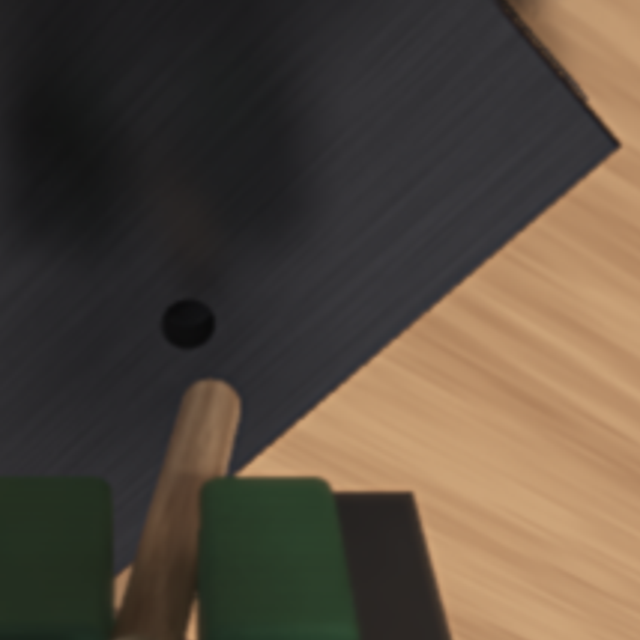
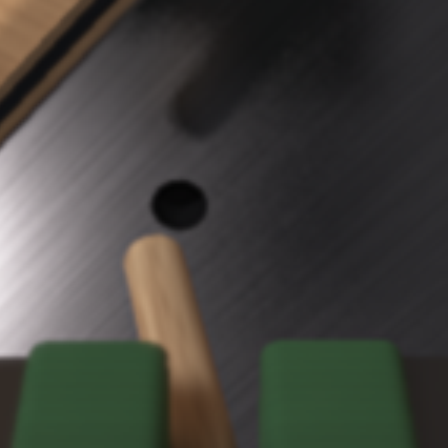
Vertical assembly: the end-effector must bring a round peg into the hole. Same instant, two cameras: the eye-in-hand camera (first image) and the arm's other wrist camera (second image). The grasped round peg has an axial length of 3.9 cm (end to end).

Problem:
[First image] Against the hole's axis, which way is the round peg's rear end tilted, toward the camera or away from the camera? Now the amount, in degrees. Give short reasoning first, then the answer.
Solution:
Leading end at (211, 406)
30 mm back along its center line: (160, 594)
If it were straight, that would be at (224, 608)
The difference has a component of 14.3 px toward the camera
At about 10.94 px/mm, that's 14.3 / 10.94 = 1.3 mm
Its rear end leans asin(1.3 / 30) = 2° that way, so its leading end points away from the camera
=> 2° toward

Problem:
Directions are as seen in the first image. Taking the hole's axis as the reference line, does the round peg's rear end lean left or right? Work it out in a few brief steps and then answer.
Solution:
Leading end at (211, 406)
30 mm back along its center line: (160, 594)
If it were straight, that would be at (224, 608)
The difference has a component of 63.2 px left
At about 13.75 px/mm, that's 63.2 / 13.75 = 4.6 mm
Its rear end leans asin(4.6 / 30) = 9° that way, so its leading end points right
=> Left

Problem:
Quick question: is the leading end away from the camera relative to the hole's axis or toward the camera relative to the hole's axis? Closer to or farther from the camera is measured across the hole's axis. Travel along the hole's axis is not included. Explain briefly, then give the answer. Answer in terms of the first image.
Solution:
The first image: leading end at (211, 406), hole at (188, 324)
The second image: leading end at (154, 262), hole at (179, 205)
Let g be the gap along the axis, d the offset away from the first image's camera, and s the offset to the right in the first image
s ≈ 1.7 mm
In the first image it looks 7.2 mm out along the axis: 0.44 g + 0.9 d - 0.01 s = 7.2
In the second image it looks 4.8 mm out along the axis: 0.46 g - 0.88 d + 0.1 s = 4.8
Solving: g = 13.1 mm, d = 1.6 mm
=> Away
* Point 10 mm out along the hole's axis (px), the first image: (190, 374)
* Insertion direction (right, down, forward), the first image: [0.00, -0.61, 0.79]
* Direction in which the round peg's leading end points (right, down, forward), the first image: [0.16, -0.57, 0.80]
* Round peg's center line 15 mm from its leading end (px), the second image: (179, 362)
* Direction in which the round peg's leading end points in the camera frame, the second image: [-0.16, -0.63, 0.76]
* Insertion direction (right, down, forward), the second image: [0.00, -0.61, 0.79]
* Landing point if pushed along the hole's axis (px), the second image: (159, 190)
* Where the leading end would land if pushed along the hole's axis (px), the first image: (207, 338)
